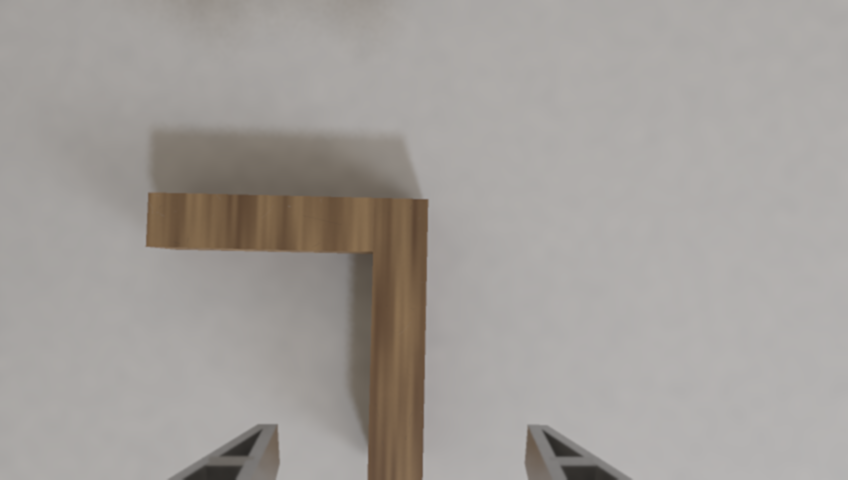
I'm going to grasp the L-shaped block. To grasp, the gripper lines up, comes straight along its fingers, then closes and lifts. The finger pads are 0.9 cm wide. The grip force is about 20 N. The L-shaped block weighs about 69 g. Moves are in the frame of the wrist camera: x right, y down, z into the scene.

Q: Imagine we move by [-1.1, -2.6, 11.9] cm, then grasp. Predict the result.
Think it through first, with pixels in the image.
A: Open fingertips: [321, 278] and [448, 279]
Their height above the table: 1.4 cm
Way in: clear.
The fingers overlap it by 1.8 cm from their tips.
Width at the pads: 2.0 cm
Once gripped, the pads press on it head-on.
Weight: about 69 g
Center of mass: [341, 285]
The pads can hold that.
Answer: It's held firmly, and lifts cleanly.
